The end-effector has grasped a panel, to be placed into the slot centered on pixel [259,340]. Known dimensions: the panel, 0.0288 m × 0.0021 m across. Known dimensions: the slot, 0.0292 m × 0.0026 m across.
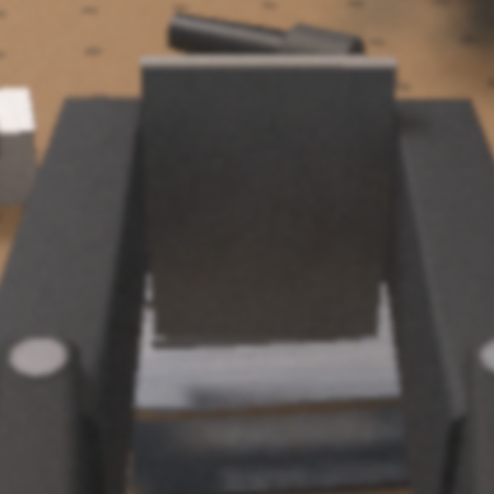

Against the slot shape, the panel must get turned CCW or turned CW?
CCW
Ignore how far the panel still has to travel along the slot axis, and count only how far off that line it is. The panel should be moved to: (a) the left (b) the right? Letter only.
a
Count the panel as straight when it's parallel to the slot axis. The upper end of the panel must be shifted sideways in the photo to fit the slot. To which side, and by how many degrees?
Right, 2°
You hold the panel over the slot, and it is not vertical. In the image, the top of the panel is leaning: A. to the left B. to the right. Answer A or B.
A
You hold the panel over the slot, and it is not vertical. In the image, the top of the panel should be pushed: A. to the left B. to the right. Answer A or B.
B
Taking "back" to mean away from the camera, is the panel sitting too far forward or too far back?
too far forward
